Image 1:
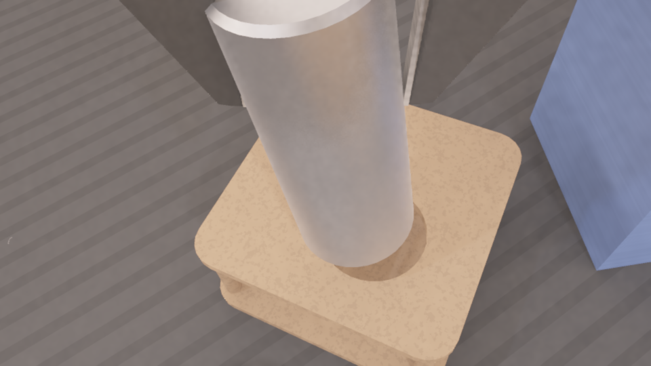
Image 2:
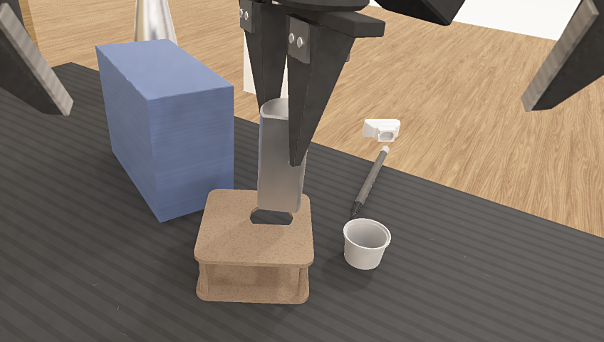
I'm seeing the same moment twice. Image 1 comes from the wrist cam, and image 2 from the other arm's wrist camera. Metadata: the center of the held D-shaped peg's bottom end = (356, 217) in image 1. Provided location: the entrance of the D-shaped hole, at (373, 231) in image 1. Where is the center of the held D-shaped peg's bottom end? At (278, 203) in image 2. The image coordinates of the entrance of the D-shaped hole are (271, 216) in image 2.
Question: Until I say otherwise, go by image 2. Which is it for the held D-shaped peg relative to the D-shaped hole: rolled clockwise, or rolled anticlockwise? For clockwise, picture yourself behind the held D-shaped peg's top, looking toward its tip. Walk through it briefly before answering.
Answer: Across its tip, its midline runs from (259, 201) to (298, 206)
Matched to the D-shaped hole, that would run from (258, 202) to (298, 204)
So it's rolled about 5° clockwise
=> Clockwise
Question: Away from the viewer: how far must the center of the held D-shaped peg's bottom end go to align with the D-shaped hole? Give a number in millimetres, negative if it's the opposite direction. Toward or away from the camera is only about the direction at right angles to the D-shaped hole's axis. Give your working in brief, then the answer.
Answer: Image 2: tip at (278, 203), D-shaped hole at (271, 216)
Image 1: tip at (356, 217), D-shaped hole at (373, 231)
Let g be the gap along the axis, d the offset away from image 2's camera, and s the offset to the right in image 2
s ≈ 4.3 mm
In image 2 it looks 8.5 mm out along the axis: 0.79 g + 0.61 d - 0.01 s = 8.5
In image 1 it looks -4.3 mm across the axis (right is positive): 0.92 d - 0.39 s = -4.3
Solving: g = 13.0 mm, d = -2.9 mm
=> 2.9
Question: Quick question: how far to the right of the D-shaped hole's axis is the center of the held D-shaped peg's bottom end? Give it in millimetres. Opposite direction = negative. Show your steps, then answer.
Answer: Tip at (278, 203), D-shaped hole at (271, 216)
Gap along the axis ≈ 12.9 mm
Pushed straight in, it lands at (277, 219)
Its miss has a component of 6.6 px to the right
Scale that way ≈ 1.52 px/mm
Offset = 6.6 / 1.52 = 4.3 mm
=> 4.3
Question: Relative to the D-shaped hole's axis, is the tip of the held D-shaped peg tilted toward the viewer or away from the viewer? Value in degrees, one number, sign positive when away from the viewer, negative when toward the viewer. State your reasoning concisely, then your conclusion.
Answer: Tip at (278, 203)
50 mm back along its center line: (283, 140)
If it were straight, that would be at (283, 134)
The difference has a component of 5.0 px toward the viewer
At about 0.8 px/mm, that's 5.0 / 0.8 = 6.2 mm
Its top leans asin(6.2 / 50) = 7° that way, so its tip points away from the viewer
=> 7
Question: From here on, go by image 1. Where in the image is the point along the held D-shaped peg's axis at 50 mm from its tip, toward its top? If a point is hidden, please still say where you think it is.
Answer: (318, 67)
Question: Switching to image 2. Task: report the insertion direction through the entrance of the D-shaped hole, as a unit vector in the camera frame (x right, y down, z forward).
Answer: [-0.08, 0.84, 0.53]
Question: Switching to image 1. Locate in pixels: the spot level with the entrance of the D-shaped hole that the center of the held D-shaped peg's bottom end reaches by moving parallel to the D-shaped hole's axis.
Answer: (356, 240)
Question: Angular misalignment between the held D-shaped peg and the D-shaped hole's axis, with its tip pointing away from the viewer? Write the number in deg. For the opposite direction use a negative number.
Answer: -3
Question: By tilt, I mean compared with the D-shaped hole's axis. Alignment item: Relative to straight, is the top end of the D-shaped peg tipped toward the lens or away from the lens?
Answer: The top end is tipped 3° away from the lens.
